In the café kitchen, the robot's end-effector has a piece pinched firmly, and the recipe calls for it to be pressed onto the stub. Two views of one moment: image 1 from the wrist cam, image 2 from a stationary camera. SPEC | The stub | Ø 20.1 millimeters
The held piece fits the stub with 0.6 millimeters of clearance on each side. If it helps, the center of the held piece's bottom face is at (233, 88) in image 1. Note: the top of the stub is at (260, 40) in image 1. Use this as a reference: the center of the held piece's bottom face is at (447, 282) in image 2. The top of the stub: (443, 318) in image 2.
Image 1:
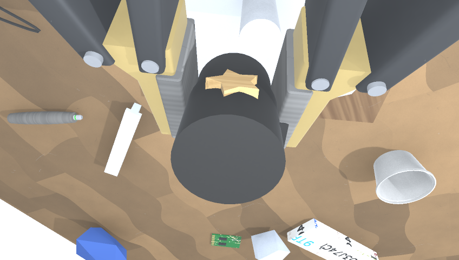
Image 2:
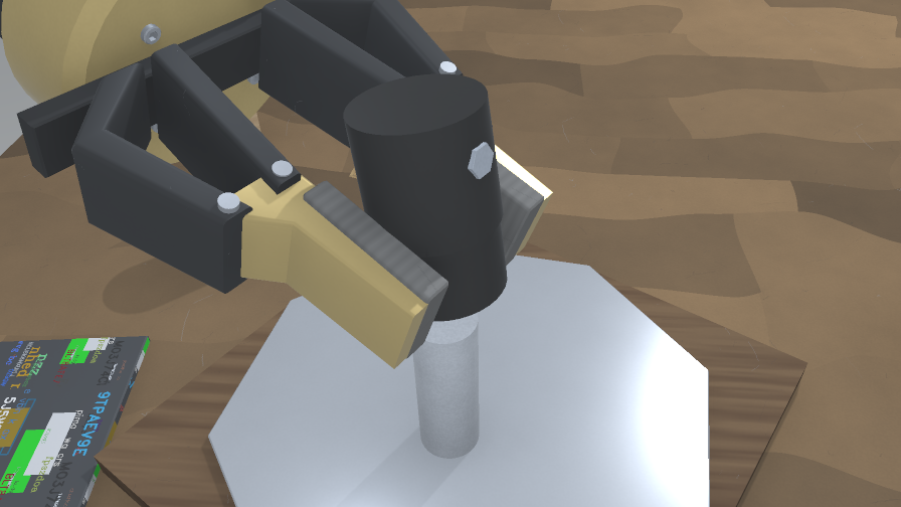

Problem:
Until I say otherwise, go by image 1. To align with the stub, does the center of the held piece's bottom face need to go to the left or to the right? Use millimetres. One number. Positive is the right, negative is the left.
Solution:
10.8
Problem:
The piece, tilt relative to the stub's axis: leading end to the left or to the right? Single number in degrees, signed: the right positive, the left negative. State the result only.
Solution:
-1
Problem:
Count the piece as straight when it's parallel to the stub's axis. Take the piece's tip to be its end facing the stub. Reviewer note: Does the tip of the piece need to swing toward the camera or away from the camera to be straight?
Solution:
The tip needs to swing 8° toward the camera.
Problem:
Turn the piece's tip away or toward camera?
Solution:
toward
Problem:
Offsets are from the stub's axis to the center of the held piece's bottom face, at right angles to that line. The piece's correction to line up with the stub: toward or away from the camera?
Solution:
Toward
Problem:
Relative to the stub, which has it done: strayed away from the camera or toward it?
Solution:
away
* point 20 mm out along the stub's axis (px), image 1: (260, 60)
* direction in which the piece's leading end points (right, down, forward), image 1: [0.04, -0.53, 0.85]
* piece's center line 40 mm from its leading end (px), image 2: (421, 140)
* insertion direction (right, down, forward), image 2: [0.03, 0.76, 0.65]
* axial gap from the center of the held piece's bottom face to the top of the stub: 27.2 mm
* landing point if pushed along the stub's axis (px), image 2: (450, 355)
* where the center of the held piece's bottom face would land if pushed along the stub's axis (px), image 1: (236, 57)
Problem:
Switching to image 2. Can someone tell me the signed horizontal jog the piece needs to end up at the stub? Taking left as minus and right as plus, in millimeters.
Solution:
-1.4 mm
